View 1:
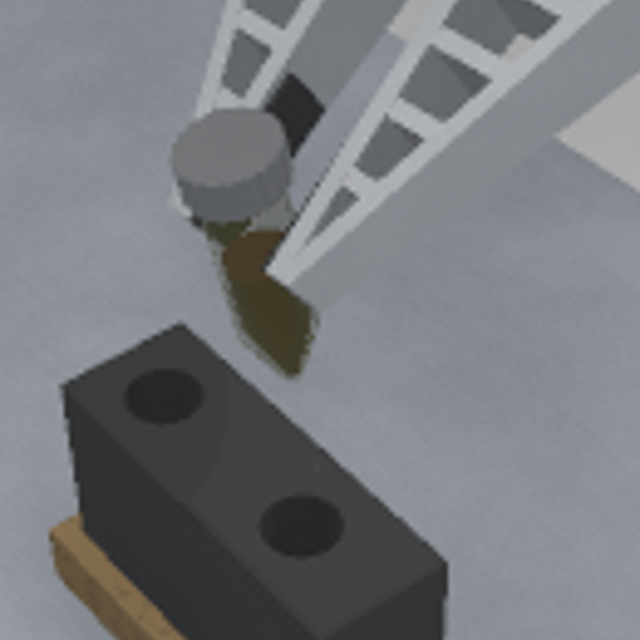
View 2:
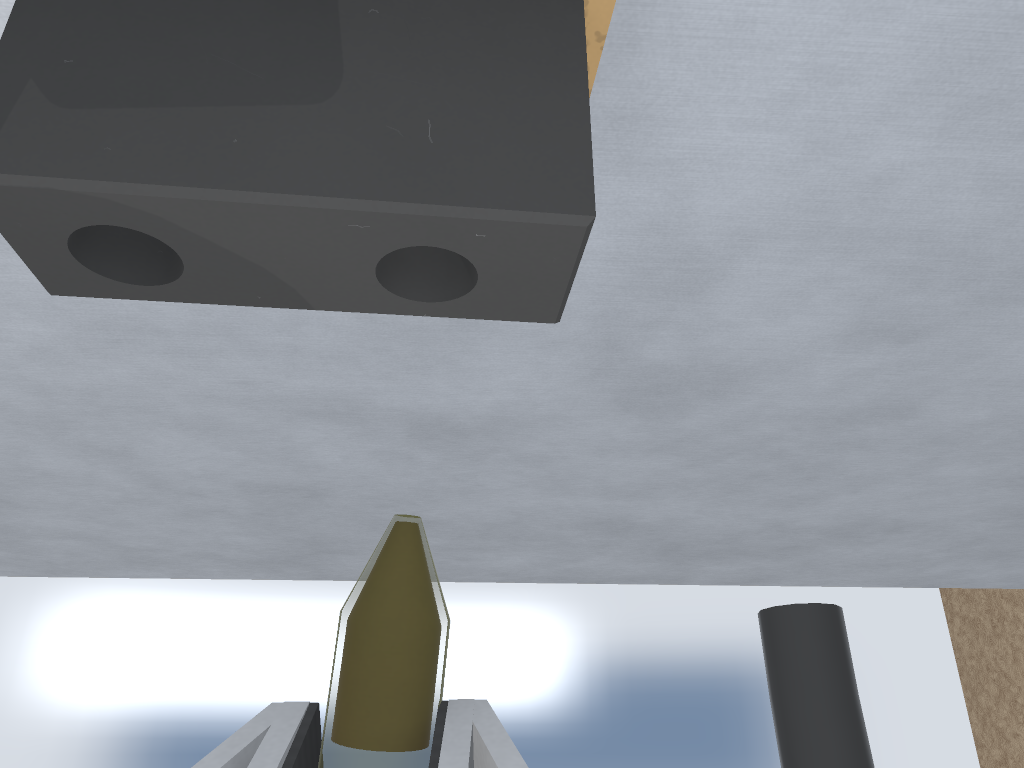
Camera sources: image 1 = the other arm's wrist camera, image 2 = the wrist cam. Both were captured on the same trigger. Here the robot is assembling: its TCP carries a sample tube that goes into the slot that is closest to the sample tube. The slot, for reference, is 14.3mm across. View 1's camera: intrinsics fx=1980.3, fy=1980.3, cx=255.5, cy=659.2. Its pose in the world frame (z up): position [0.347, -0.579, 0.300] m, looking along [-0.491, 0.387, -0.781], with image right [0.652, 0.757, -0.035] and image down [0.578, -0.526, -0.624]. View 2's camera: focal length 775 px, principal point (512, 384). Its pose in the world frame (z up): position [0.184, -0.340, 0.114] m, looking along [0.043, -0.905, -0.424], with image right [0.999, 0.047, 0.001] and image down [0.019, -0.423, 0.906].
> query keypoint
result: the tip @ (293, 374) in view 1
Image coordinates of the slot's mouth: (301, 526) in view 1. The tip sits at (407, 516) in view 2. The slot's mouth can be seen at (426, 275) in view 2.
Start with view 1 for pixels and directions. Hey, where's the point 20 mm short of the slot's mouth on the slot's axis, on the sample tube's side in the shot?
(299, 441)
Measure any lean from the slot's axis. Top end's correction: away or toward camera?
away
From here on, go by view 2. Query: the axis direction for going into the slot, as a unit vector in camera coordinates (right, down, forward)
[0.00, -0.91, 0.42]
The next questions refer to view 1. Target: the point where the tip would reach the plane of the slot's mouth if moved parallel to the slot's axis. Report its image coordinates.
(297, 524)
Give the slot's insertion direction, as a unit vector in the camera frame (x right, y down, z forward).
[0.03, 0.62, 0.78]
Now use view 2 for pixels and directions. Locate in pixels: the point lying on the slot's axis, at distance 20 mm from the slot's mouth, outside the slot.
(419, 407)
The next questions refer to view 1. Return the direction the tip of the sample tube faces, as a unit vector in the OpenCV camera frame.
[0.21, 0.57, 0.79]
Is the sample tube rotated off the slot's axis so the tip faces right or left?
Right
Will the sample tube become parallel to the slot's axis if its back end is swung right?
Yes
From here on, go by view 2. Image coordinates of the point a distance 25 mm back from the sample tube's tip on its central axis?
(380, 739)
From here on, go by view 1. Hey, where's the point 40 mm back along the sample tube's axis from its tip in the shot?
(235, 177)
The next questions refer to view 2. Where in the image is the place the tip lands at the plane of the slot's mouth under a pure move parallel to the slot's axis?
(421, 277)
